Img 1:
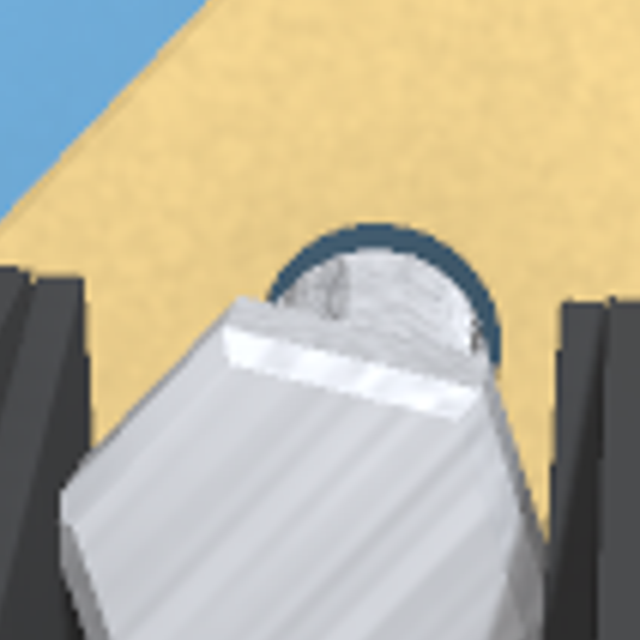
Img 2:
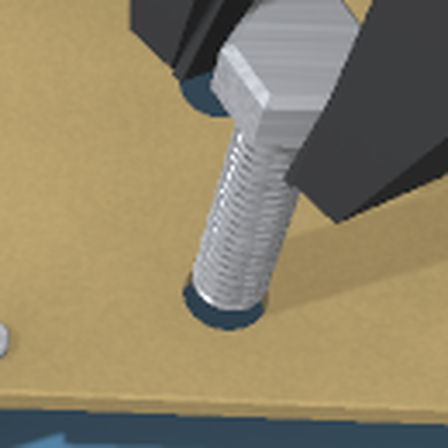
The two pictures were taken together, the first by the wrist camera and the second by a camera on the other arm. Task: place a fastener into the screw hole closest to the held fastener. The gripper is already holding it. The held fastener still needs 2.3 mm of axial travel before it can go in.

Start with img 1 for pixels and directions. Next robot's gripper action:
It's lined up and straight, so push it straight in.
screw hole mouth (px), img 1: [380, 343]
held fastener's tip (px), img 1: [378, 355]
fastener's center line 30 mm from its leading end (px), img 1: [311, 550]
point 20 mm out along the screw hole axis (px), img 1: [340, 459]
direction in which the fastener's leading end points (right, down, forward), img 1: [-0.09, -0.28, 0.96]
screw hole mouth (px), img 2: [226, 293]
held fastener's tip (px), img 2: [230, 279]
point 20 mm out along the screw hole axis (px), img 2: [267, 165]
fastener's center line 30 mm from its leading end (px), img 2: [295, 74]
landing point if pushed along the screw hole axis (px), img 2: [225, 293]
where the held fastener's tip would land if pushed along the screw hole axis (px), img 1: [382, 343]
